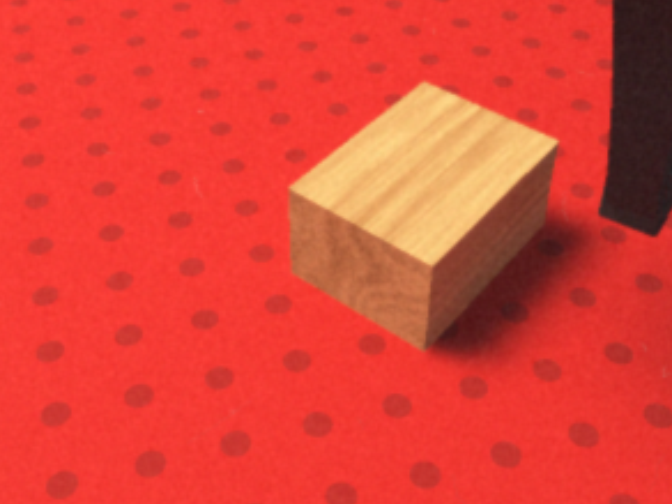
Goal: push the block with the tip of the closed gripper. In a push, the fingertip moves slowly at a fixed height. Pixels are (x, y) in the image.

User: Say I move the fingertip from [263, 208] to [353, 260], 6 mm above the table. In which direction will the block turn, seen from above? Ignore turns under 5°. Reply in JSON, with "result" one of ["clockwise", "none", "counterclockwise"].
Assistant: {"result": "counterclockwise"}
